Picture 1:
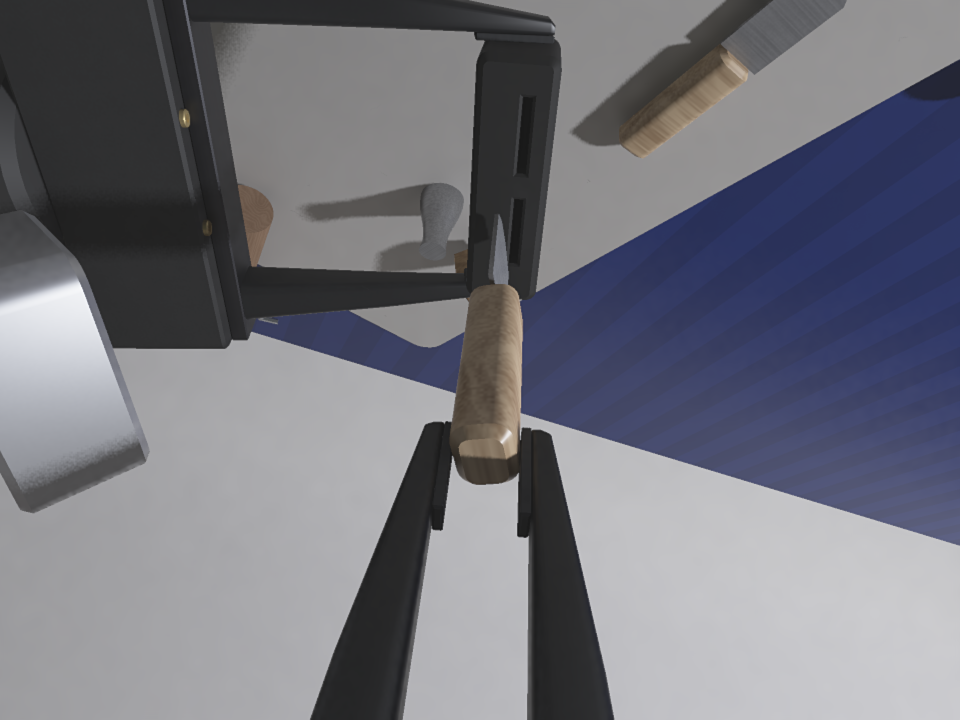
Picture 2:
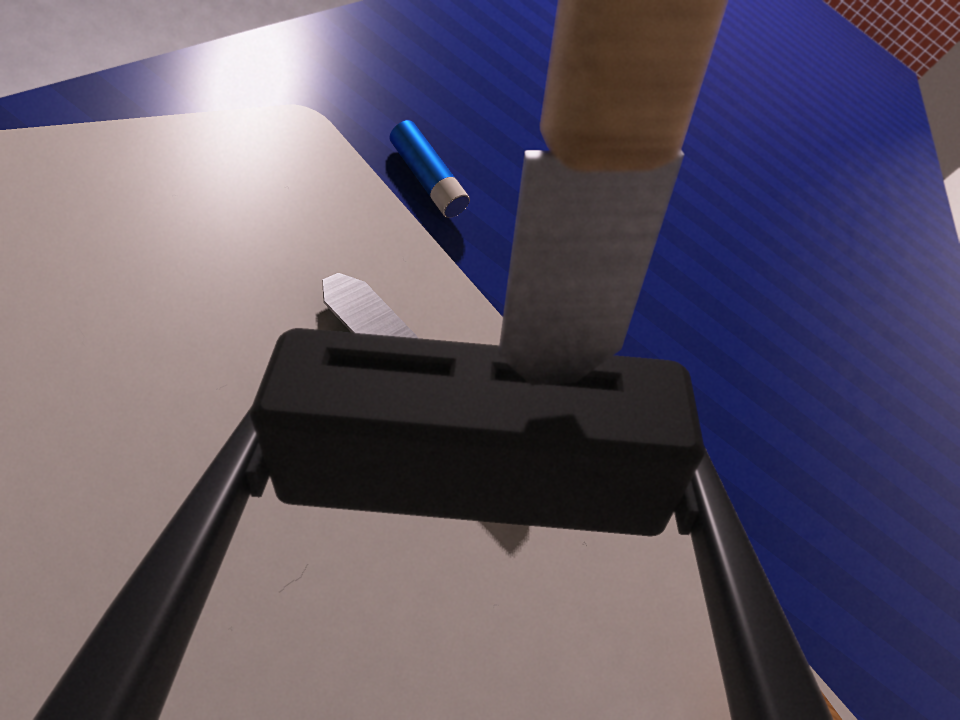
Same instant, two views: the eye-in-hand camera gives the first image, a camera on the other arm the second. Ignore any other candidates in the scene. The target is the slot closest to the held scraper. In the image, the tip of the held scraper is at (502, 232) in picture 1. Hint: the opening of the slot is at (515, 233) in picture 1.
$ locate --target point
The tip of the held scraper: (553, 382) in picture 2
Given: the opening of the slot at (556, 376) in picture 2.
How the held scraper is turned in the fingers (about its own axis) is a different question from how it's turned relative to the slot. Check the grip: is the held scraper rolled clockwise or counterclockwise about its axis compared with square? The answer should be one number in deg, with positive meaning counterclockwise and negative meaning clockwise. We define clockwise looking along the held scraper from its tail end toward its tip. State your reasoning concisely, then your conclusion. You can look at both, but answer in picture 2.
Across its tip, its midline runs from (531, 384) to (574, 381)
Square in the fingers, that would run from (530, 380) to (575, 384)
So it's rolled about 12° counterclockwise
Answer: 12

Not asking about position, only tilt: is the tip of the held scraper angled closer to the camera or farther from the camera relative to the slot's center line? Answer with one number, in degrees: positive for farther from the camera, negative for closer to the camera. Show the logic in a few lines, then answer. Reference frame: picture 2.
If it were straight, the held scraper would be seen about 41° from end-on
It's seen about 43° from end-on
Its tail end leans 43 - 41 = 2° farther from the camera, so its tip points closer to the camera
Answer: -2

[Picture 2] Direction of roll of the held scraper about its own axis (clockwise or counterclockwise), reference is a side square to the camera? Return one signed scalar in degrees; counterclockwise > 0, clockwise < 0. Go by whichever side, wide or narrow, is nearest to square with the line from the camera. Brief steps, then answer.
Across its tip, its midline runs from (531, 384) to (574, 381)
Square to the camera, that would run from (531, 377) to (575, 387)
So it's rolled about 22° counterclockwise
Answer: 22

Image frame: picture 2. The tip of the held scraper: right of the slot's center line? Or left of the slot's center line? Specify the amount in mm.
0.4 mm left

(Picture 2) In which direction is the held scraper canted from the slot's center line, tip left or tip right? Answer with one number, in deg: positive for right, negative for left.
-1

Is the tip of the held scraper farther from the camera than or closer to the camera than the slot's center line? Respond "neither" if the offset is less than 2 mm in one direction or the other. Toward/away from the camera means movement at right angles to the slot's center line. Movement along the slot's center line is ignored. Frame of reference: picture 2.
closer

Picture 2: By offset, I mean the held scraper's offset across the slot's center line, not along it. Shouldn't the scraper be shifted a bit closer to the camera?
No

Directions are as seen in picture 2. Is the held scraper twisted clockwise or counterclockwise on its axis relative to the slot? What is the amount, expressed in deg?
12 degrees counterclockwise

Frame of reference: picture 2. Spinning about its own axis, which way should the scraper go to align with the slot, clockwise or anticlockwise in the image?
It should go clockwise.
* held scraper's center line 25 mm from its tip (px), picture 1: (499, 272)
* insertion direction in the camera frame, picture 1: [0.09, -0.59, 0.80]
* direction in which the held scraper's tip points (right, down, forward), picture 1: [0.06, -0.60, 0.80]
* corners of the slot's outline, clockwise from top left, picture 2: (495, 365), (617, 375), (618, 388), (495, 377)
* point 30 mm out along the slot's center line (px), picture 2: (585, 242)
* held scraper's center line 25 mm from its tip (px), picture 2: (579, 268)
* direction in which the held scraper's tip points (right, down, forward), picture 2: [-0.07, 0.69, 0.72]
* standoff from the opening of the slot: 2.9 mm
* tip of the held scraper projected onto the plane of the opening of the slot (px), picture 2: (550, 393)
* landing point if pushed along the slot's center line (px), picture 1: (503, 229)
